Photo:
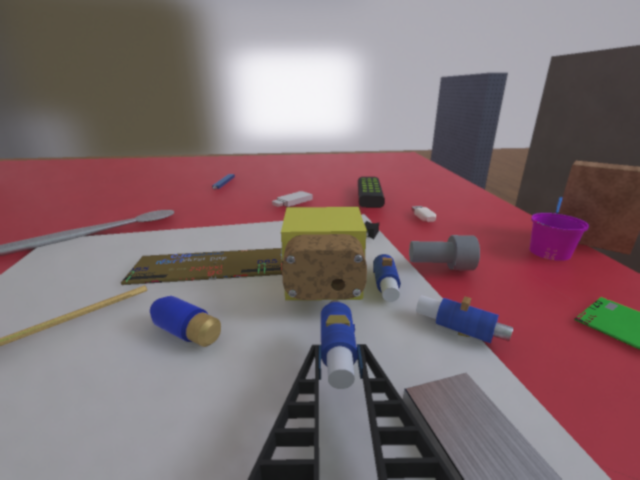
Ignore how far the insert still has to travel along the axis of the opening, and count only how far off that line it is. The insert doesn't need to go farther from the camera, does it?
No, it doesn't.

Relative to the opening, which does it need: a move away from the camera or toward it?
toward

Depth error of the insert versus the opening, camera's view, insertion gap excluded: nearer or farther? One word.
farther

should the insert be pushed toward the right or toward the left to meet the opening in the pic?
toward the right

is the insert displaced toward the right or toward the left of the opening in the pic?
toward the left

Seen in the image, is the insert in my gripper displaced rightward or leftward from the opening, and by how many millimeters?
Leftward, 2.7 mm
